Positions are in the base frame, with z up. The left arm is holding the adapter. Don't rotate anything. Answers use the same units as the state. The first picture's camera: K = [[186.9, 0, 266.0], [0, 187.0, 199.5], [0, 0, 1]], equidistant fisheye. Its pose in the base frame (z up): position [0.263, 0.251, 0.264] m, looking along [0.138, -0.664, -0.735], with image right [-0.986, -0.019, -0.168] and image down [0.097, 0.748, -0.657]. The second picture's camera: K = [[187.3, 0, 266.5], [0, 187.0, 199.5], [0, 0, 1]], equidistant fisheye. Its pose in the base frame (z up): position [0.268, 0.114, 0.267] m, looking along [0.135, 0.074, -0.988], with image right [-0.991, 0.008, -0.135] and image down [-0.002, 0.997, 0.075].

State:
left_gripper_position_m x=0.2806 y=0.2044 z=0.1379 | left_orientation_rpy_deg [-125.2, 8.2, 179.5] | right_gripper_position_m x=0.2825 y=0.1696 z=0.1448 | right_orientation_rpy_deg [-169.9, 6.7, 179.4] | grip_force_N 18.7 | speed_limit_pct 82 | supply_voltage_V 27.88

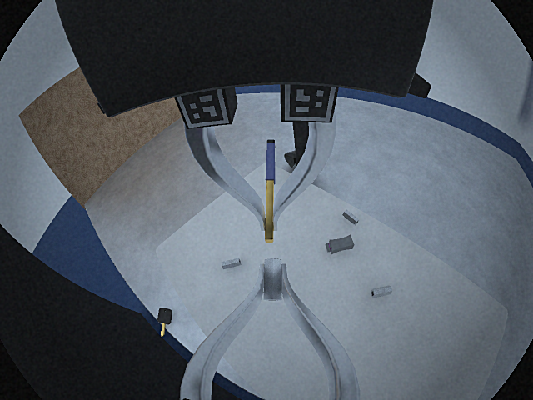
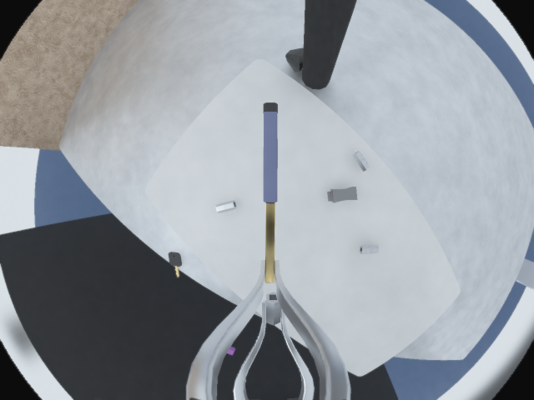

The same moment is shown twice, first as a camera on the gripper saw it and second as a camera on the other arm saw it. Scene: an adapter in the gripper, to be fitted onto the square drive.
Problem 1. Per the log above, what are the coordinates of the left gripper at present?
x=0.2806 y=0.2044 z=0.1379

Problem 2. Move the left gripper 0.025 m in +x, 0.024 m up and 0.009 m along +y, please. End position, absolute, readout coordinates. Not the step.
x=0.3056 y=0.2134 z=0.1619
